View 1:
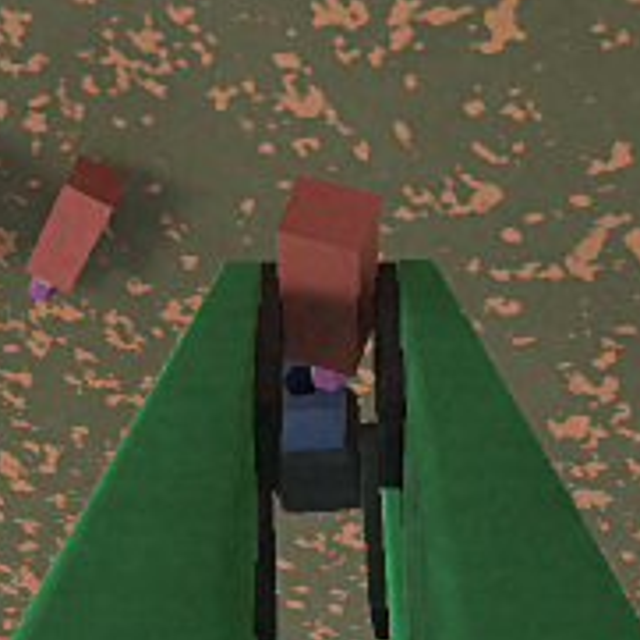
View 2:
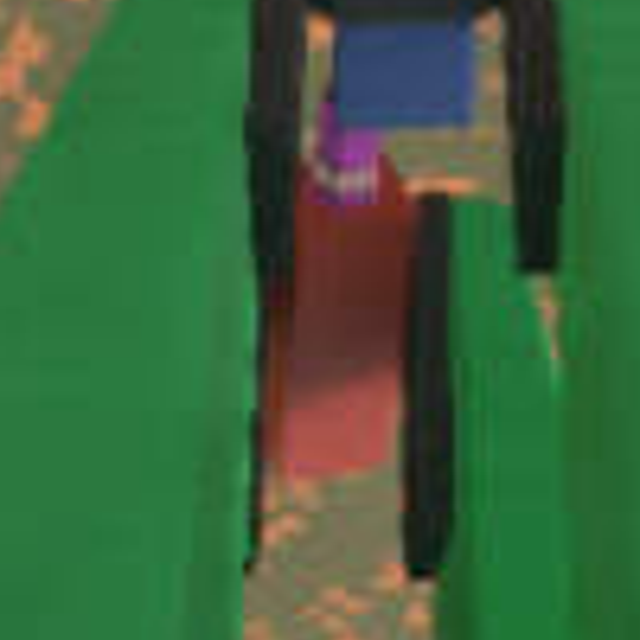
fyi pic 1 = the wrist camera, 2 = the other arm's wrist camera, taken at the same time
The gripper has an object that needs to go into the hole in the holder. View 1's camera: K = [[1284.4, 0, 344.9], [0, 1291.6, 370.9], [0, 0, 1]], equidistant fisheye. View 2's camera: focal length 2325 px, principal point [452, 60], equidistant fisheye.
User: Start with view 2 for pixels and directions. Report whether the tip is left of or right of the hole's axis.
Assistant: left
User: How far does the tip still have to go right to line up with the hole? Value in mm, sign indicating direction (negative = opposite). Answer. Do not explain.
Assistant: 3.3
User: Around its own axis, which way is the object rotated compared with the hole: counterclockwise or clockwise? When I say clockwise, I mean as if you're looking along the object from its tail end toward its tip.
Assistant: clockwise
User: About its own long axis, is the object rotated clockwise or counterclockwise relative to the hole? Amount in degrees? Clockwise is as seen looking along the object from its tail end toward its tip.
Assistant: clockwise, 18.6°
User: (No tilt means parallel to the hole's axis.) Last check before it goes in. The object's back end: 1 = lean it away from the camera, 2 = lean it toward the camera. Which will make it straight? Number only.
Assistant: 1
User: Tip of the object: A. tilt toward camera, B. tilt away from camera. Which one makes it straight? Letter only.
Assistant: A
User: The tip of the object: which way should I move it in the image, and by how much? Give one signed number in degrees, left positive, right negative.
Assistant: 5.5°
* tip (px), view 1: [329, 376]
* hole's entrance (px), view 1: [302, 380]
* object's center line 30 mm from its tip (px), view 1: [328, 229]
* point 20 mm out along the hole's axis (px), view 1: [280, 277]
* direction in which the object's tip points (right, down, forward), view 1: [-0.01, 0.48, 0.88]
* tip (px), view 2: [353, 92]
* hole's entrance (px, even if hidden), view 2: [403, 85]
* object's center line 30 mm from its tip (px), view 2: [321, 414]
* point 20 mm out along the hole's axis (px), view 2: [403, 293]
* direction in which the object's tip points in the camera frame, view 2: [0.11, -0.80, -0.59]
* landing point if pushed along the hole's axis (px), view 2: [352, 86]
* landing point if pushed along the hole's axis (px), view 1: [329, 378]
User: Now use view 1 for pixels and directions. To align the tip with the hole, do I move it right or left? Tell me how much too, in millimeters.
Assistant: left, 3.3 mm
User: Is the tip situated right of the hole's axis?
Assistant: yes
